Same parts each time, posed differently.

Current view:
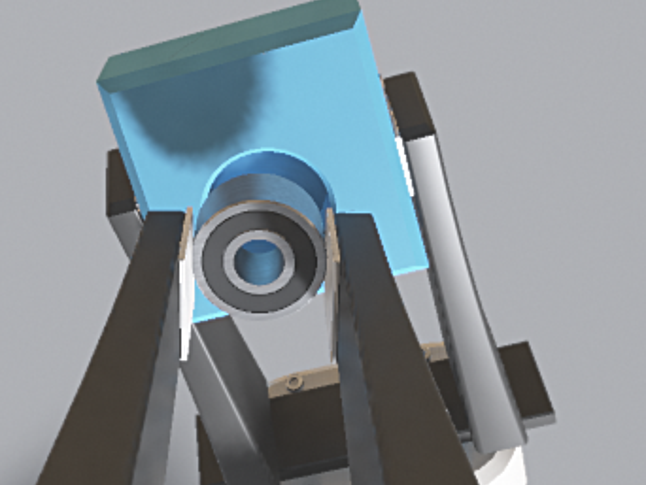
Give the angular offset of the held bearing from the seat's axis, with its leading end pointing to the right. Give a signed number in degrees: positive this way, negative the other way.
0
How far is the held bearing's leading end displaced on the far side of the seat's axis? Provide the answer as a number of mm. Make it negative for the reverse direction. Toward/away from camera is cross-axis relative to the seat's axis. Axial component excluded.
-1.3

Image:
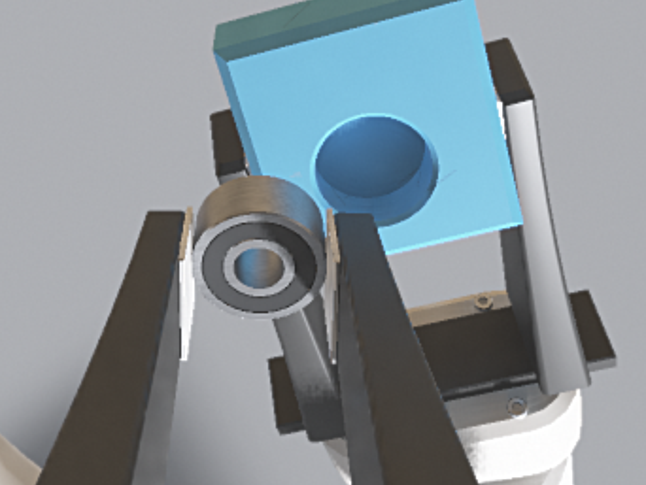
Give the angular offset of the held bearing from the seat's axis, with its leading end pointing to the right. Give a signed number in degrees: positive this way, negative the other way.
1
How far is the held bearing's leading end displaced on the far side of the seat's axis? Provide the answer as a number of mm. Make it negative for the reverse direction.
-3.2

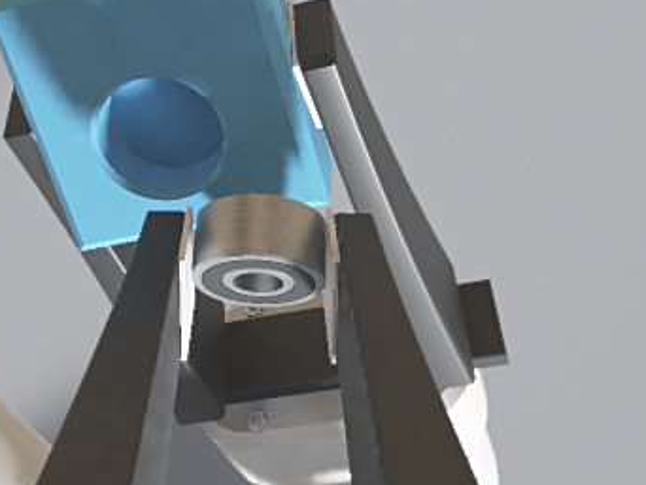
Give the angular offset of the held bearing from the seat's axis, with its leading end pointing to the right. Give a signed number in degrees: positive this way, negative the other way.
-11
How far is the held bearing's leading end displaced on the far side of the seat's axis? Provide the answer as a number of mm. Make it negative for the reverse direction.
4.7

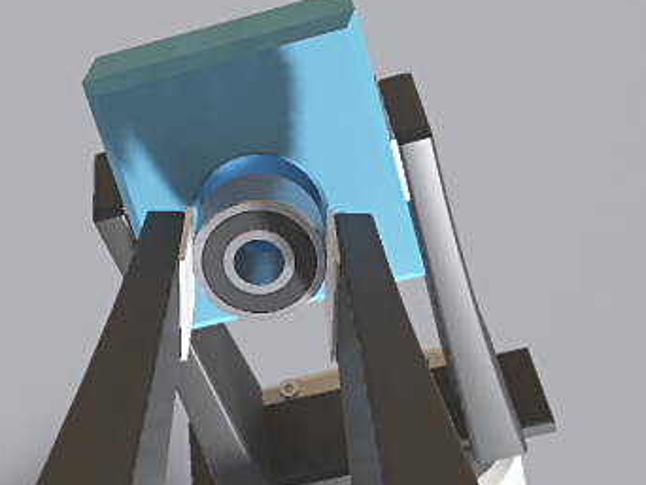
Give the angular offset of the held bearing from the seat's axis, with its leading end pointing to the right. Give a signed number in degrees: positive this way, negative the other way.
0
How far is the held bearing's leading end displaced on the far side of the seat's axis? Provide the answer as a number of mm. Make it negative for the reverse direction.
0.0

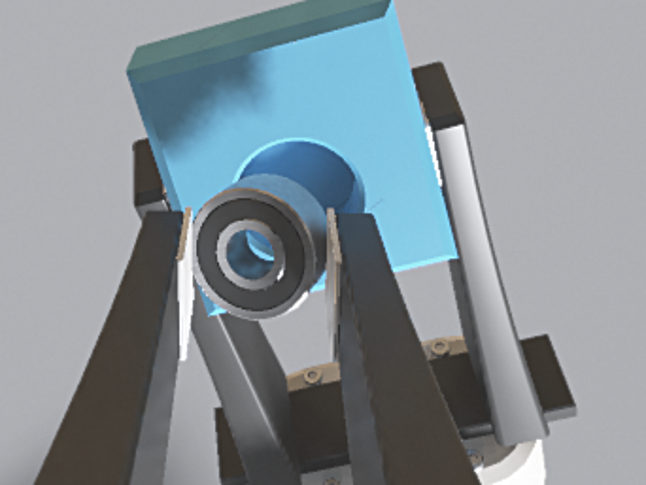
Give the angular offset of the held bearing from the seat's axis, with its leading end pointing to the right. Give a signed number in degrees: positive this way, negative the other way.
18
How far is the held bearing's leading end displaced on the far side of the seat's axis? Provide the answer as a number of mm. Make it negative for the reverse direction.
0.9

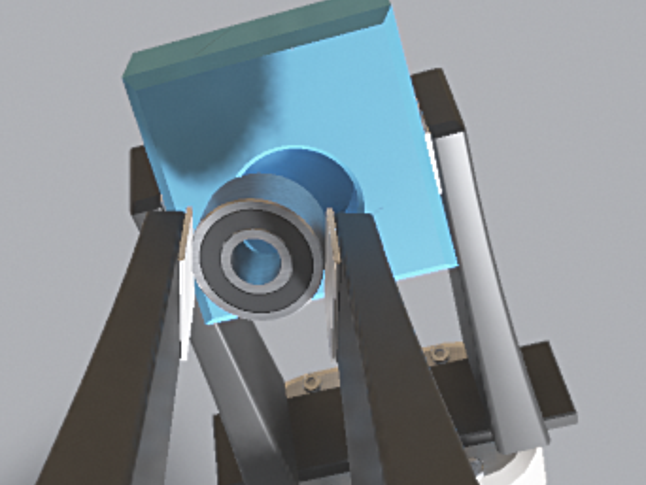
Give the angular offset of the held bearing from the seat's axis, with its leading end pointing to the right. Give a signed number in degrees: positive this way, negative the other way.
8
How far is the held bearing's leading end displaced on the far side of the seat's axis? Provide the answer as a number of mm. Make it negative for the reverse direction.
-0.3
